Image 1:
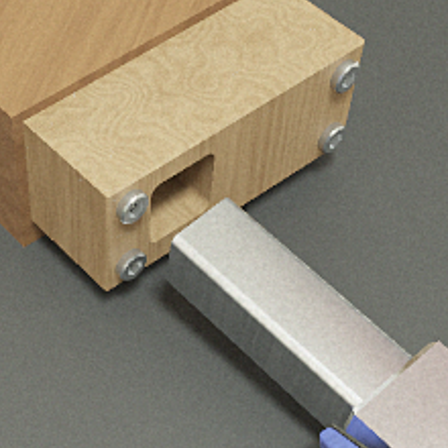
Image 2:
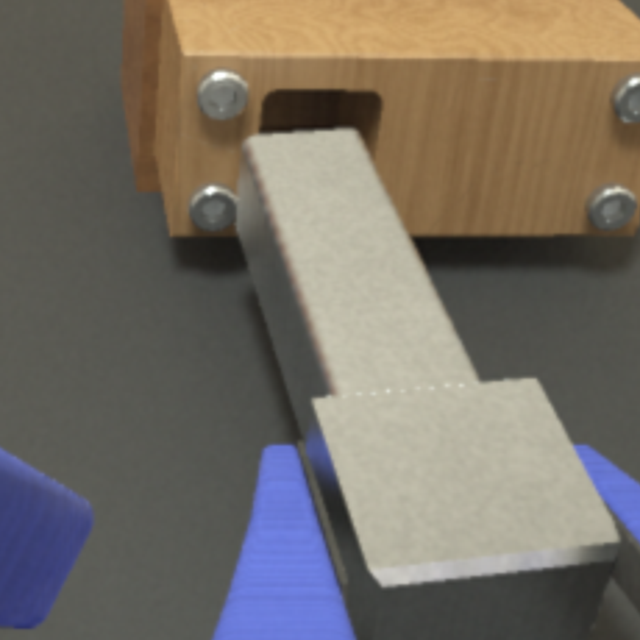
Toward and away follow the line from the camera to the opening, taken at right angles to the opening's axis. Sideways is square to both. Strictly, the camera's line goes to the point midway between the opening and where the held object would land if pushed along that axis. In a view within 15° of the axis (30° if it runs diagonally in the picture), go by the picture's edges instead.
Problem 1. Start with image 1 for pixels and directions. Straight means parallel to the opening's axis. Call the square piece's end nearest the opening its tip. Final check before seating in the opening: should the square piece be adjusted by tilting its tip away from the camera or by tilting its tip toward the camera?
It should be adjusted by tilting its tip 8° away from the camera.

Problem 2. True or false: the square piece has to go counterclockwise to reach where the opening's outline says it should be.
False.

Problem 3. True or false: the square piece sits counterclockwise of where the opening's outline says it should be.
True.

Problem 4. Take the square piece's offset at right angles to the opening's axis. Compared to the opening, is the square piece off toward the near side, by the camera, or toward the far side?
Toward the near side, 2.1 mm.

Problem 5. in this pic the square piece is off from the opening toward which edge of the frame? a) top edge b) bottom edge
b

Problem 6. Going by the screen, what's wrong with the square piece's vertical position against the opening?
It's low
